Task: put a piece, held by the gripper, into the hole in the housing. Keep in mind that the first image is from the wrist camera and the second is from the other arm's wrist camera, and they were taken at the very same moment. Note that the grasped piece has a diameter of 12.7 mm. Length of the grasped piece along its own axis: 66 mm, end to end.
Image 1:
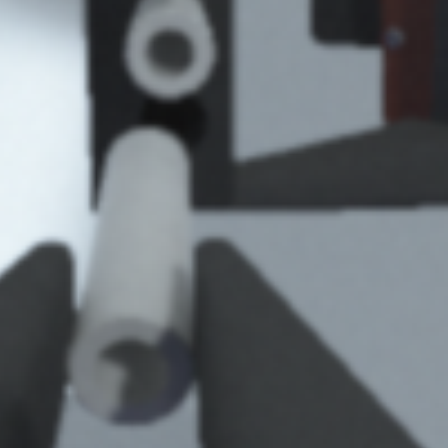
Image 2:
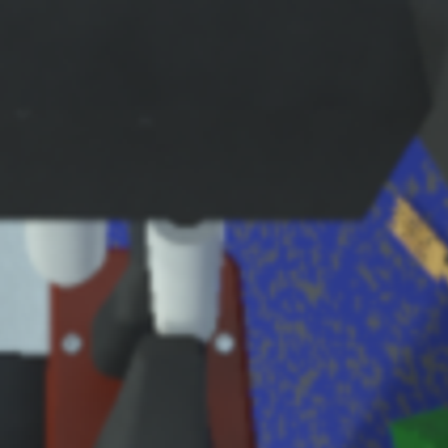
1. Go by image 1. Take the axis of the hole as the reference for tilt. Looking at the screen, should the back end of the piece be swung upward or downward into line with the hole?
upward
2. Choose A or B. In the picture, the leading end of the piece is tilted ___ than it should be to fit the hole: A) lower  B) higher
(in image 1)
B
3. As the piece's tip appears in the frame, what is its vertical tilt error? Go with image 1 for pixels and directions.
Tip tilted up
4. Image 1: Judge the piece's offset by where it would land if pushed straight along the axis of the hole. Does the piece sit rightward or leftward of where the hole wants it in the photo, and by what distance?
Leftward, 4 mm
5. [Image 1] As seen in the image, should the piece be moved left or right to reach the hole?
Right
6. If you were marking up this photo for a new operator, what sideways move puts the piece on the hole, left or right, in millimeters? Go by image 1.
Right, 4 mm
